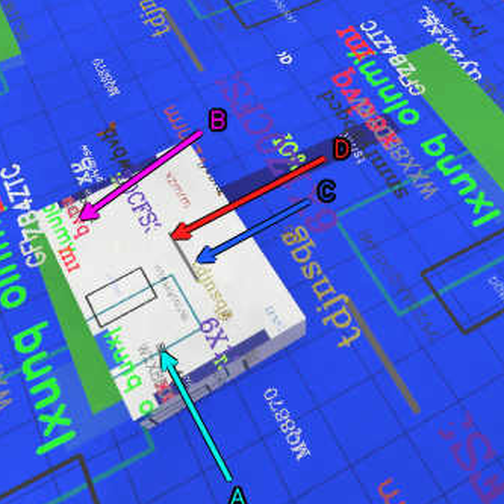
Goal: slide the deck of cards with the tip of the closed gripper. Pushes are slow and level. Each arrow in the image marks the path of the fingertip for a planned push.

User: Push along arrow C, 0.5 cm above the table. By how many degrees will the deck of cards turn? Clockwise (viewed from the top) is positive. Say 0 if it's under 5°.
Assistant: 0
